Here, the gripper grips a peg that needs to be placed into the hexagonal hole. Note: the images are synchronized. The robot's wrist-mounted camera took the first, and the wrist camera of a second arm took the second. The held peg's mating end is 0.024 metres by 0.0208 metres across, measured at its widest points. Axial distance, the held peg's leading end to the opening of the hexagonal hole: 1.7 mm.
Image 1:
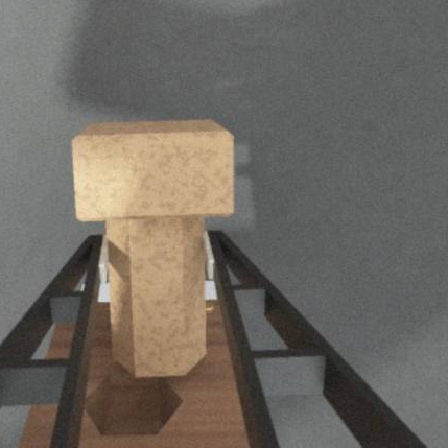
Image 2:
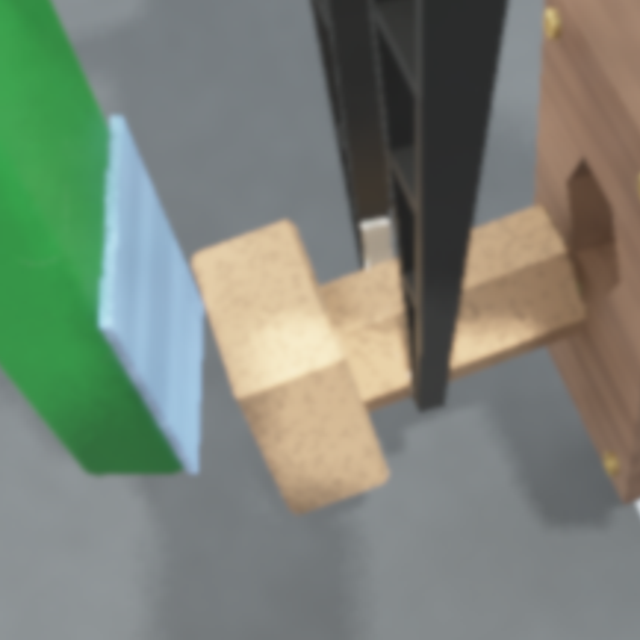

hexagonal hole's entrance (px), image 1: (131, 402)
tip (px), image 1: (159, 357)
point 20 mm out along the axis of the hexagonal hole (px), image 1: (127, 329)
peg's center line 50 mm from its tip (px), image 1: (153, 165)
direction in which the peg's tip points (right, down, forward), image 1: [0.03, 0.98, 0.21]
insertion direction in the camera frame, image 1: [0.03, 0.93, 0.36]
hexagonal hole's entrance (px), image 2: (592, 230)
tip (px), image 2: (563, 268)
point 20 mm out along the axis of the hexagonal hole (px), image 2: (476, 259)
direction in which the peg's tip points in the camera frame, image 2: [0.93, -0.36, 0.03]
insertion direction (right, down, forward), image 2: [0.95, -0.27, 0.17]
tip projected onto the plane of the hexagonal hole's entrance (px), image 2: (573, 266)
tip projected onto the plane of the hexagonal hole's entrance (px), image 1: (159, 363)

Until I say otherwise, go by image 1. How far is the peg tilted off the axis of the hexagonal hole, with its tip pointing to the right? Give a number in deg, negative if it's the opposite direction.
-1

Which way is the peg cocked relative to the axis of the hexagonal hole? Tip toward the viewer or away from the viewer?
toward

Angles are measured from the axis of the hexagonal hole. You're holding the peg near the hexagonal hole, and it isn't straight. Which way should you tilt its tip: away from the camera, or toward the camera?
away

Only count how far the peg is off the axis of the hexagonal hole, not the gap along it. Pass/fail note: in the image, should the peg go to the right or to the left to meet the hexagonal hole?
To the left

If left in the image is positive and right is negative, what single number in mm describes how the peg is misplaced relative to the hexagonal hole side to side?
-7.3 mm

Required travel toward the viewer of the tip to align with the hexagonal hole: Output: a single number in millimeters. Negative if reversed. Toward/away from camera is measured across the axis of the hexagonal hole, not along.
13.9

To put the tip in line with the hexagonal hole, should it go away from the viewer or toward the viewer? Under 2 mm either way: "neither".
toward
